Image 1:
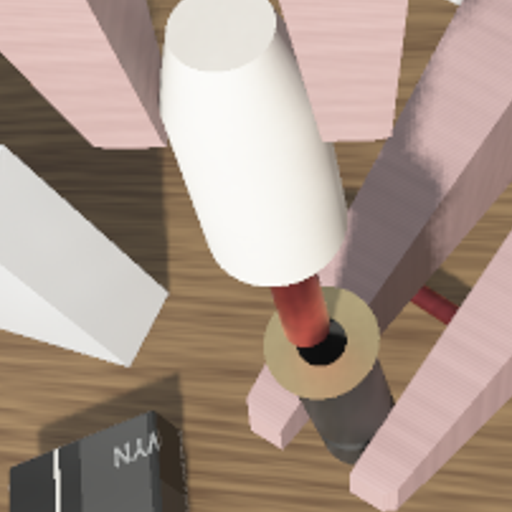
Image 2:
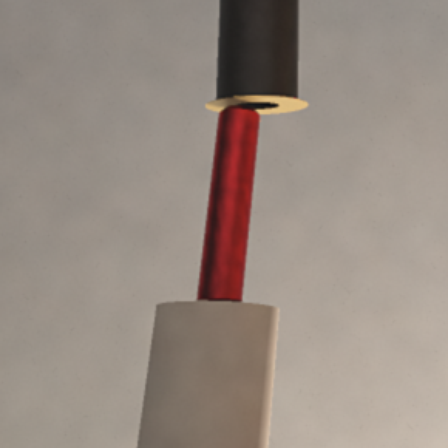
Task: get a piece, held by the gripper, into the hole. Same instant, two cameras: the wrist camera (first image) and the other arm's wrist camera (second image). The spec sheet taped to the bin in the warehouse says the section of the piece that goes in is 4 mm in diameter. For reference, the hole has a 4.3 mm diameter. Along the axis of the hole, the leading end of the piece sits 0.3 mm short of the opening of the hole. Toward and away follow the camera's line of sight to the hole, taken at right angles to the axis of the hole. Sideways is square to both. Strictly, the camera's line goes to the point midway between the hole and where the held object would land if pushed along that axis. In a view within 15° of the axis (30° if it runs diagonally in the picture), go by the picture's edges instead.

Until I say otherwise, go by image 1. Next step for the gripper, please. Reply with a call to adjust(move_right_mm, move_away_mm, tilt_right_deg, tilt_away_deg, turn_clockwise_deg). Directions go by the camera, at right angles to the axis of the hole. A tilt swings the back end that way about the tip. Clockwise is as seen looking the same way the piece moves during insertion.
adjust(0.6, -1.5, -4, -6, 0)
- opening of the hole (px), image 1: (321, 341)
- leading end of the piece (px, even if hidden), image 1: (307, 328)
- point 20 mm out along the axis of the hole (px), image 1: (282, 257)
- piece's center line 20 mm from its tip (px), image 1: (273, 210)
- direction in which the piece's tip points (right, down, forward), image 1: [0.03, 0.58, 0.81]
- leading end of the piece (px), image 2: (240, 108)
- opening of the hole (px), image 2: (257, 105)
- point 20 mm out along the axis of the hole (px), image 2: (252, 327)
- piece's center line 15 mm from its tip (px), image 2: (222, 271)
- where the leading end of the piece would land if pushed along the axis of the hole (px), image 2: (240, 105)
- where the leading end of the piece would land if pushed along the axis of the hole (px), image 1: (308, 329)
